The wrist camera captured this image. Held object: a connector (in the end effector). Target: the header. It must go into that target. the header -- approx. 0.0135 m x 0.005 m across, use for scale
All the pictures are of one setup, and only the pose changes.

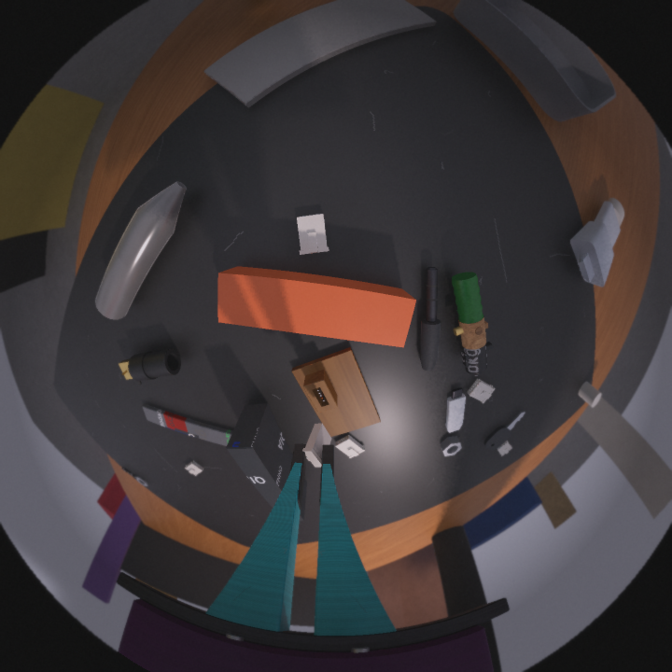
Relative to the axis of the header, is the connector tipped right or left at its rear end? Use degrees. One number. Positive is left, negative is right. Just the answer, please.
+14

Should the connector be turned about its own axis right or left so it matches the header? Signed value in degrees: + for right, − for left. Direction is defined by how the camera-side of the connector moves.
0
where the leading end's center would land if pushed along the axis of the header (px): (324, 411)

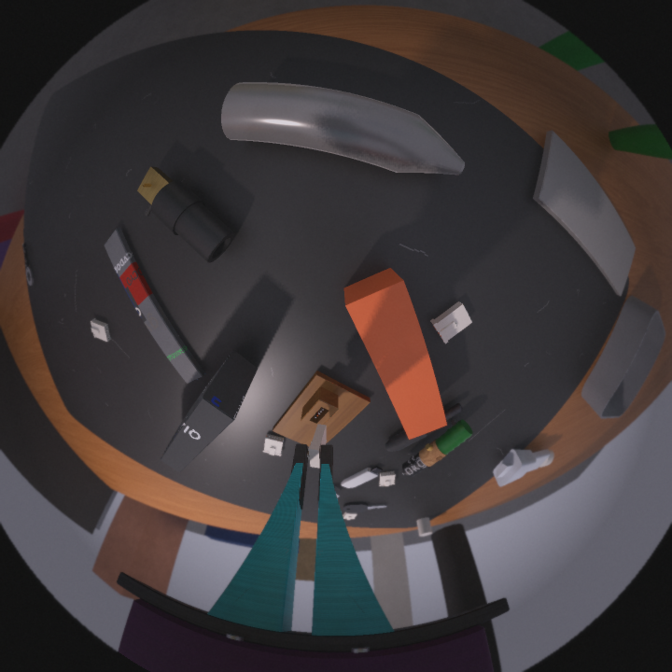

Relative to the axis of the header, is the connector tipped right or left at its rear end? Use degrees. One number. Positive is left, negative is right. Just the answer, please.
+9

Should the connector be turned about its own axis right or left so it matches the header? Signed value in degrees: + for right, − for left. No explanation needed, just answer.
+34
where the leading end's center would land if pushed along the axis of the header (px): (323, 421)

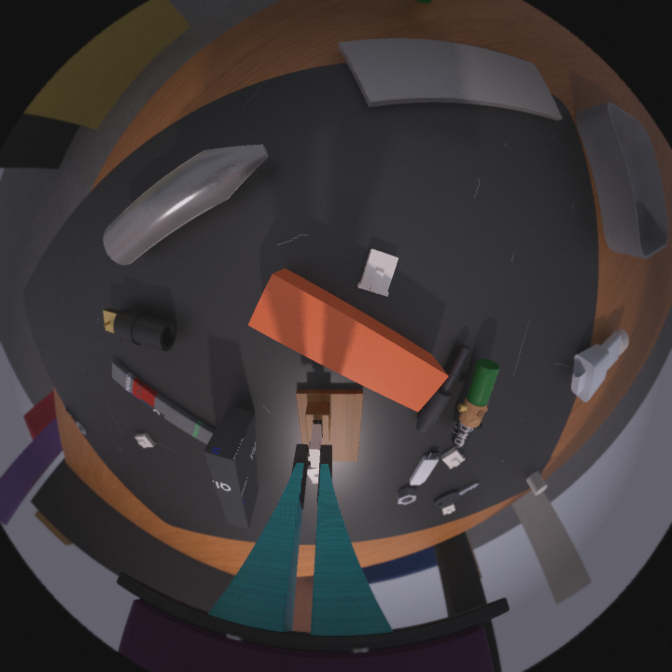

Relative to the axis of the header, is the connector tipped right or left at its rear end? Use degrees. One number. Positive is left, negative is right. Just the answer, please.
0

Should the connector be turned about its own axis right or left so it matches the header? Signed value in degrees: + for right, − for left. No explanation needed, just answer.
0
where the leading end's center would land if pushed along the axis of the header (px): (317, 428)

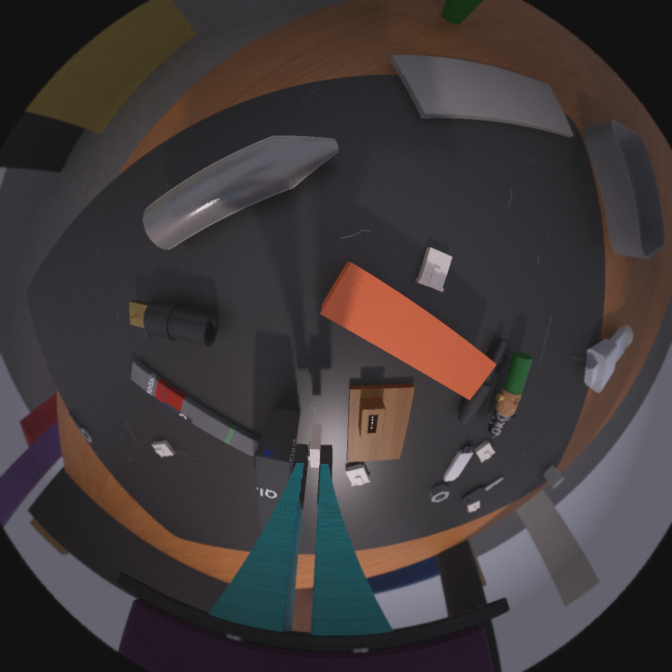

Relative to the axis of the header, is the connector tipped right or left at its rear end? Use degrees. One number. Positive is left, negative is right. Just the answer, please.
0

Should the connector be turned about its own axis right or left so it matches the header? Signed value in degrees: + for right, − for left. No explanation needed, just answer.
-2
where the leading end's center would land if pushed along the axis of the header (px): (317, 430)
